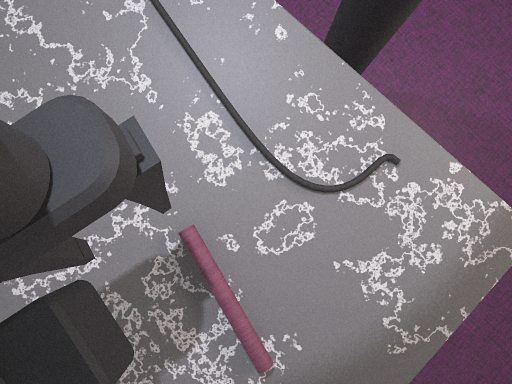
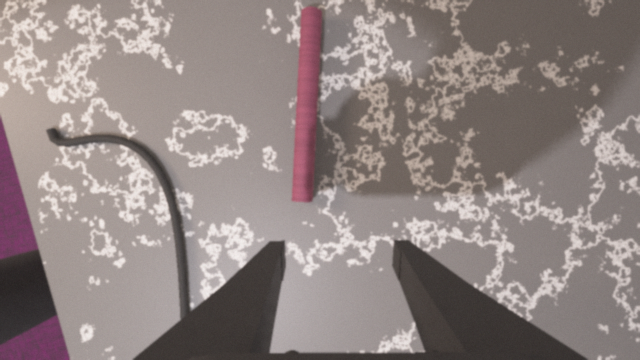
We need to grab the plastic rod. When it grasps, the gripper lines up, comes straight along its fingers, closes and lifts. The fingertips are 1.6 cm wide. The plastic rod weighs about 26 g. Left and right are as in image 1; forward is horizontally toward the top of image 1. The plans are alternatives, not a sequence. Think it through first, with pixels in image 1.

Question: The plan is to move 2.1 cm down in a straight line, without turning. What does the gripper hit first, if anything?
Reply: Path of the gripper's tip: (124, 227) to (133, 225)
Height above the table: 7.8 cm to 5.6 cm
Nothing is in the way.
Answer: Nothing

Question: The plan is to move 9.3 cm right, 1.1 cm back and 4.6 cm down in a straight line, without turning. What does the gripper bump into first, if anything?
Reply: Path of the gripper's tip: (124, 227) to (253, 237)
Height above the table: 7.8 cm to 3.1 cm
Nothing is in the way.
Answer: Nothing

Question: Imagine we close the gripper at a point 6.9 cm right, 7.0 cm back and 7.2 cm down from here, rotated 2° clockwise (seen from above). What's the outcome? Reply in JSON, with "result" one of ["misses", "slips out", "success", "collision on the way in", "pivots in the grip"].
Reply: Open fingertips: (199, 316) and (254, 282)
Their height above the table: 0.5 cm
Way in: clear.
The fingers overlap it by 1.3 cm from their tips.
Width at the pads: 1.5 cm
Once gripped, the pads press on it head-on.
Weight: about 26 g
Center of mass: (225, 297)
The pads can hold that.
Answer: {"result": "success"}
